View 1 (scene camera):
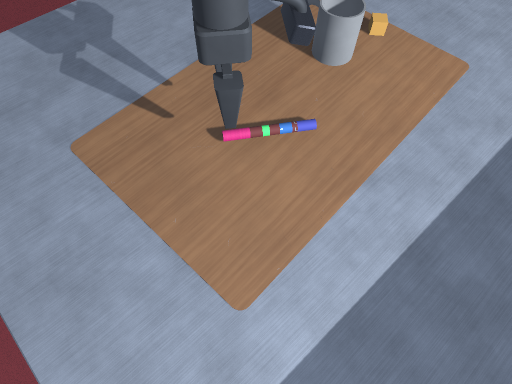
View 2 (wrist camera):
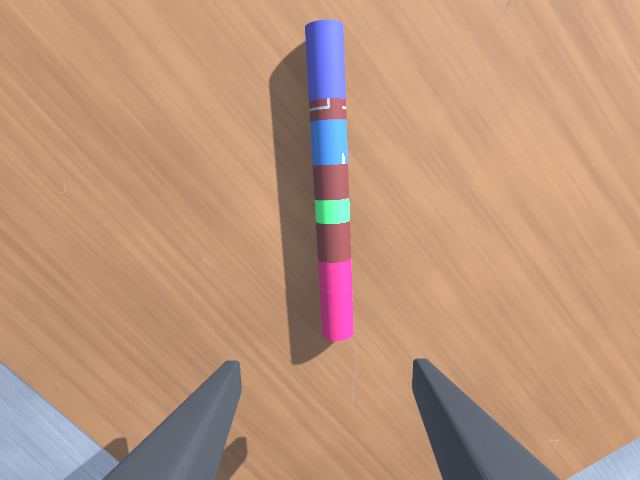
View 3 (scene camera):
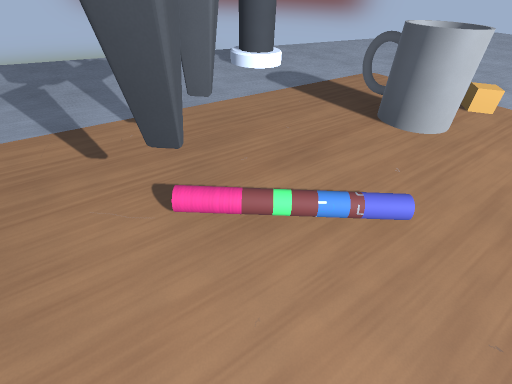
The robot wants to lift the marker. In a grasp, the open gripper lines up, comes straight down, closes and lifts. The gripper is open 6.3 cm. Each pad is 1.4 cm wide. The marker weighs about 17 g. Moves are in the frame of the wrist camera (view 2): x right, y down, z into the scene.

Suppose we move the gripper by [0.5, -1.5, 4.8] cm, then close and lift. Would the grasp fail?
No

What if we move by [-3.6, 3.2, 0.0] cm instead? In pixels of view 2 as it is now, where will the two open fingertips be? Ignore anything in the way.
[142, 463] and [313, 462]

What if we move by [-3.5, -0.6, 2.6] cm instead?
[175, 339] and [318, 338]

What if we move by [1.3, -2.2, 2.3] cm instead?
[281, 303] and [427, 302]

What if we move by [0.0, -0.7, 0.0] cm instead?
[240, 356] and [412, 354]

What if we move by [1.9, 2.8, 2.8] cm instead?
[296, 415] and [437, 414]

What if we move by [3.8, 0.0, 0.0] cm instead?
[343, 375] and [515, 374]

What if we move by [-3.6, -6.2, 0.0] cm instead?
[142, 206] and [313, 203]
